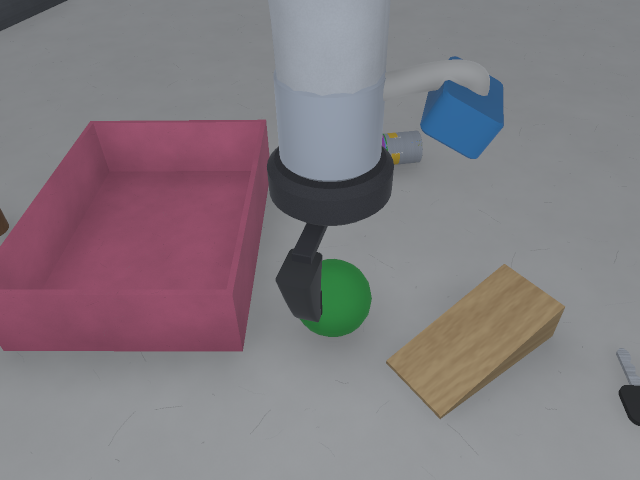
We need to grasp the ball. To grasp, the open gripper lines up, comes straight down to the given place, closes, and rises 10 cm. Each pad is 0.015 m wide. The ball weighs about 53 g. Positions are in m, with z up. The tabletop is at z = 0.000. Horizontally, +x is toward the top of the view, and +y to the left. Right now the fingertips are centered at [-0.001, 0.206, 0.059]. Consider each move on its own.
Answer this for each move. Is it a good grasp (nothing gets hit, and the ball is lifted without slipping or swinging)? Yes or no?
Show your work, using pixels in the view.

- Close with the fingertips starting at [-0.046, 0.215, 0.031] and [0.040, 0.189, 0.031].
Open fingertips: [318, 341] and [351, 251]
Their height above the table: 0.031 m
Way in: clear.
The fingers overlap it by 0.024 m from their tips.
Width at the pads: 0.053 m
Once gripped, the pads press on it about 10° from head-on.
Weight: about 53 g
Center of mass: [332, 297], 0.002 m horizontally from the middle of where it's gripped
The pads can hold that.
Answer: Yes

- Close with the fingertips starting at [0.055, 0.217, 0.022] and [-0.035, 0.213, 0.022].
Open fingertips: [315, 246] and [320, 335]
Their height above the table: 0.022 m
Way in: clear.
The fingers overlap it by 0.033 m from their tips.
Width at the pads: 0.053 m
Once gripped, the pads press on it about 10° from head-on.
Weight: about 53 g
Center of mass: [332, 297], 0.010 m horizontally from the middle of where it's gripped
The pads can hold that.
Answer: Yes

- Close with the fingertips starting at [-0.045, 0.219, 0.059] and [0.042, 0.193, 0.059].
Open fingertips: [311, 310] and [346, 221]
Their height above the table: 0.059 m
Way in: clear.
Between the pads: nothing. They close 0.004 m short of it.
Answer: No
